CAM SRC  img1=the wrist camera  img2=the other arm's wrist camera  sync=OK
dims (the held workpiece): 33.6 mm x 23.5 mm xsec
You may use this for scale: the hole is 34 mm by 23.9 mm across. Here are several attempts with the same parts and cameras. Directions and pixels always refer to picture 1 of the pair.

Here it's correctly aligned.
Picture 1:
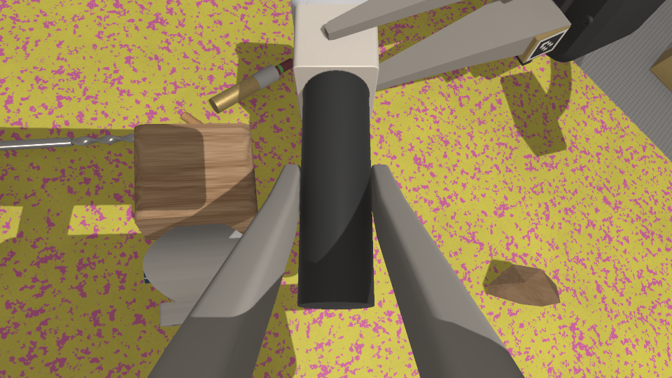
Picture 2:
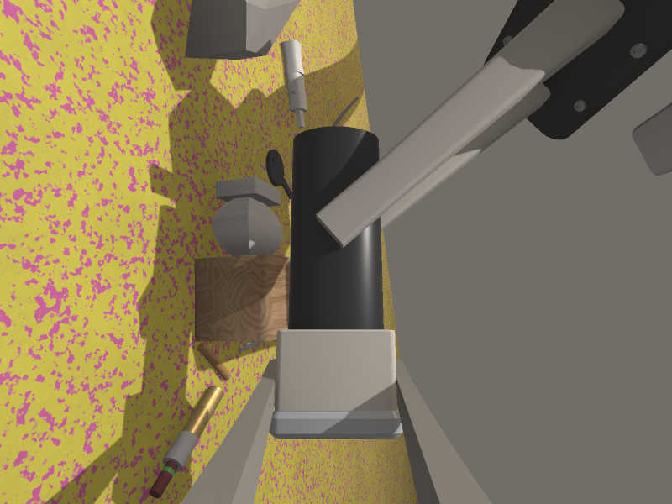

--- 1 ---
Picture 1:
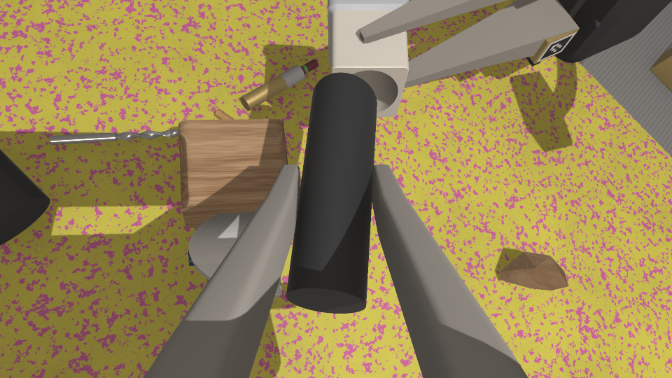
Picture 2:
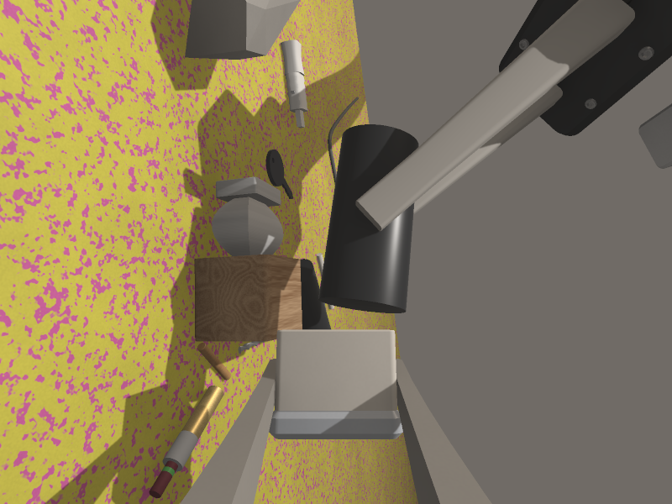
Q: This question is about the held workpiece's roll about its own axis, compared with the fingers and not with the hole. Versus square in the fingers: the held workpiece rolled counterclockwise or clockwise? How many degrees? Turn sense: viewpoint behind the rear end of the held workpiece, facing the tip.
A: 6 degrees counterclockwise
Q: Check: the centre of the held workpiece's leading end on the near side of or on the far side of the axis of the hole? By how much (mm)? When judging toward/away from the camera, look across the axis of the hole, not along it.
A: 10.3 mm to the near side
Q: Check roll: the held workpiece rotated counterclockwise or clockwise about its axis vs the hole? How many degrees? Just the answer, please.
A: 7 degrees counterclockwise
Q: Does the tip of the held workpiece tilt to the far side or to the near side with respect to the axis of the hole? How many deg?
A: 8 degrees to the far side
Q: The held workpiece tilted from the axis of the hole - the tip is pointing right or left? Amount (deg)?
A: 4 degrees right
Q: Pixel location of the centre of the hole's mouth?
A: [367, 94]
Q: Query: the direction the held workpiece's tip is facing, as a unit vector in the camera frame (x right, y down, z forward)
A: [0.08, -0.90, 0.43]

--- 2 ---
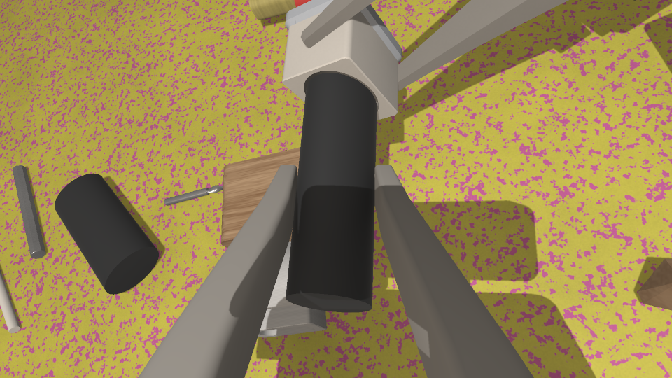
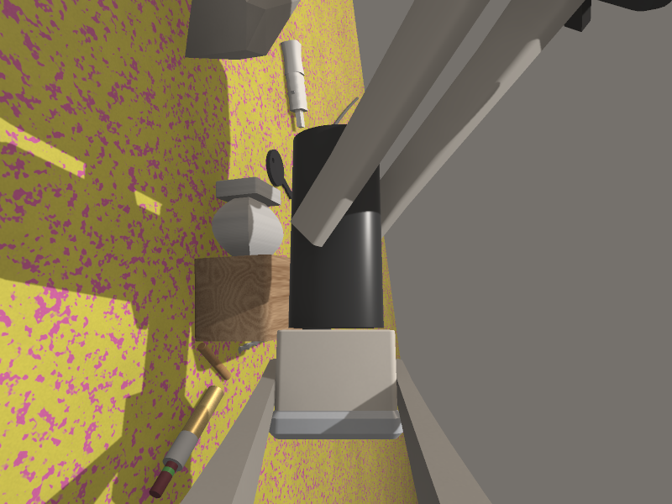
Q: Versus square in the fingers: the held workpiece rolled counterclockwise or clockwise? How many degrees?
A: 26 degrees counterclockwise
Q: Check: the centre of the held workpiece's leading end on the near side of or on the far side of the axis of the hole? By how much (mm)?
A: 0.1 mm to the far side
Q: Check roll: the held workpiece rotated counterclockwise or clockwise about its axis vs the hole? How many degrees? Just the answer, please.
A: 7 degrees clockwise
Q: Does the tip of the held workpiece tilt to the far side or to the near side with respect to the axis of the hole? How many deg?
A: 0 degrees
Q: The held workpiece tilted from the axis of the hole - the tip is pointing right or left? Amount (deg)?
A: 0 degrees
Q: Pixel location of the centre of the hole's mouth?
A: [342, 98]
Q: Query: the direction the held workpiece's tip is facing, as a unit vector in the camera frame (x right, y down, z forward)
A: [0.06, -0.92, 0.39]

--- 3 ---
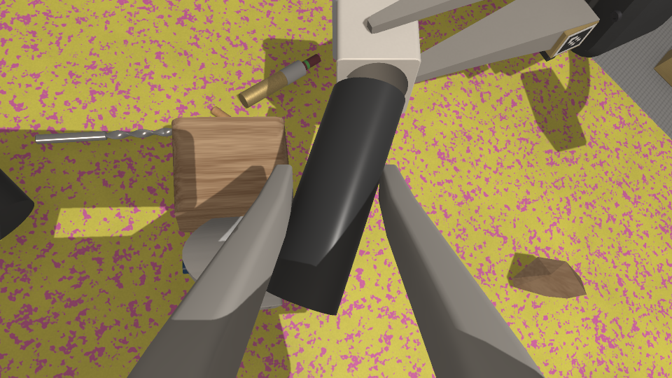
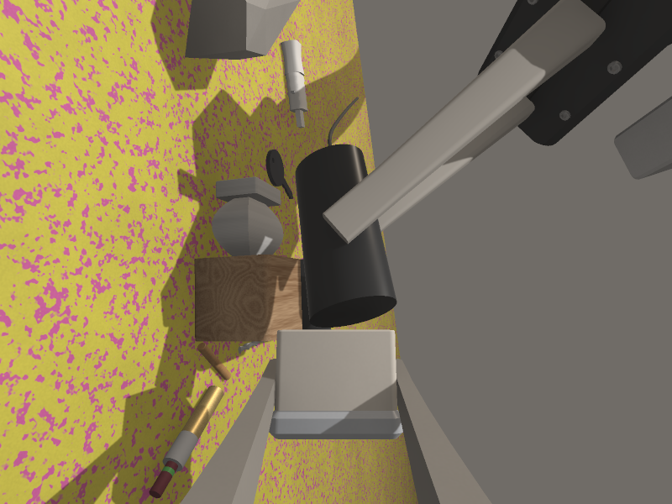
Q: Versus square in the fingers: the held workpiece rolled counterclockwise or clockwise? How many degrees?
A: 25 degrees clockwise
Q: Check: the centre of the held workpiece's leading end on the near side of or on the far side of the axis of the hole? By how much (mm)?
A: 6.2 mm to the near side
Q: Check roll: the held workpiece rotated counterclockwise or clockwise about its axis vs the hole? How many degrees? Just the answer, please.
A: 27 degrees clockwise
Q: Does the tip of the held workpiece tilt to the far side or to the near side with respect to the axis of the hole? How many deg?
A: 6 degrees to the near side
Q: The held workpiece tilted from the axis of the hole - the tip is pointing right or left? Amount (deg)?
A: 19 degrees right
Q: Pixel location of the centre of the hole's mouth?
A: [374, 89]
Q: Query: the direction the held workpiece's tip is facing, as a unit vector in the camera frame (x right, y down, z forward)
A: [0.32, -0.93, 0.17]

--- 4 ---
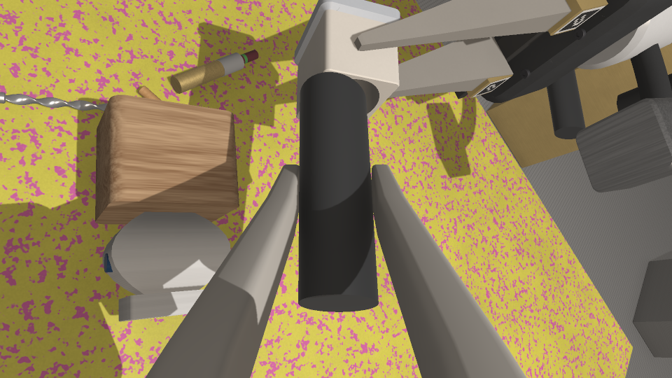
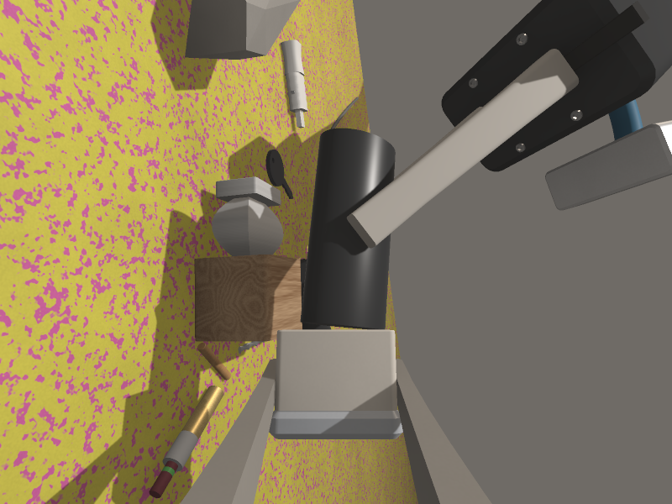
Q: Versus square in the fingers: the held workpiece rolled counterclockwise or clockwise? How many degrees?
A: 11 degrees counterclockwise
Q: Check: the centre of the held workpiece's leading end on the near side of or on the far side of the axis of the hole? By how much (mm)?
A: 4.5 mm to the near side
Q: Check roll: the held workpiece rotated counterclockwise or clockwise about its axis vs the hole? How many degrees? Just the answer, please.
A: 31 degrees counterclockwise
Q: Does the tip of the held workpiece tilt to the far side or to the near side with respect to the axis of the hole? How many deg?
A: 5 degrees to the far side
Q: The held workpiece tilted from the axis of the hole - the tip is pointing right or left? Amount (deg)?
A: 1 degree left
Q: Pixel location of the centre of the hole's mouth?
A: [344, 103]
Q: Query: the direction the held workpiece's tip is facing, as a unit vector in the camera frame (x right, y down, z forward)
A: [-0.02, -0.92, 0.39]
